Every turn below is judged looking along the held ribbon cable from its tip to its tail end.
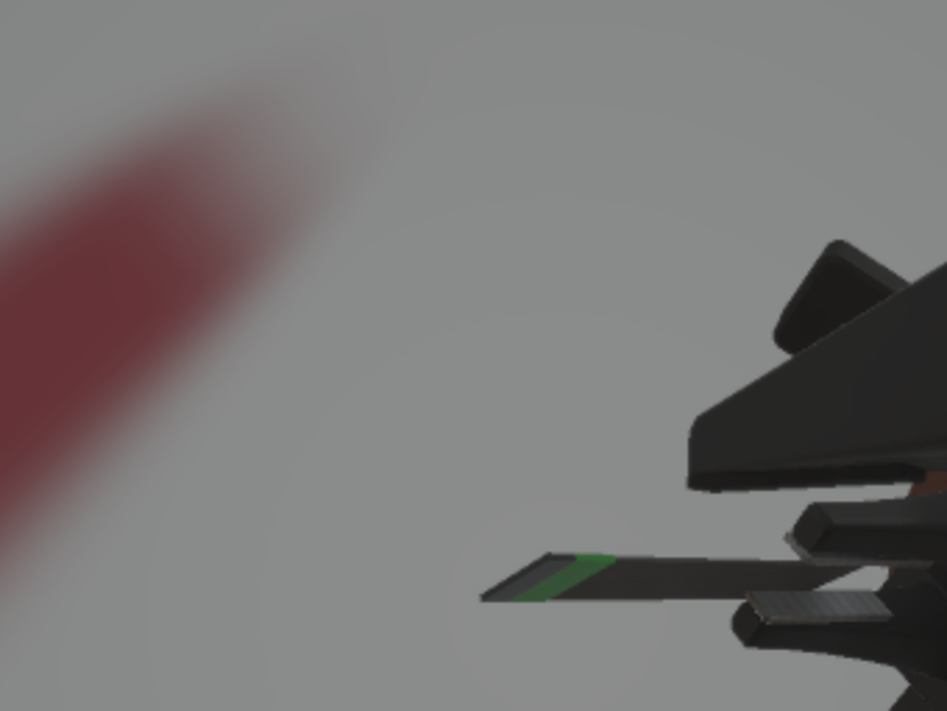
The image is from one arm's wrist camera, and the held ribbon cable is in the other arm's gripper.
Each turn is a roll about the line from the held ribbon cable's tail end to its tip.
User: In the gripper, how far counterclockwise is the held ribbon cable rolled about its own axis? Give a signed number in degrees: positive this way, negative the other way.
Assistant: -28.5
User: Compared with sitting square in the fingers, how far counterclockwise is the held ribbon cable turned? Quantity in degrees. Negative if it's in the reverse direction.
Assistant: -28.5
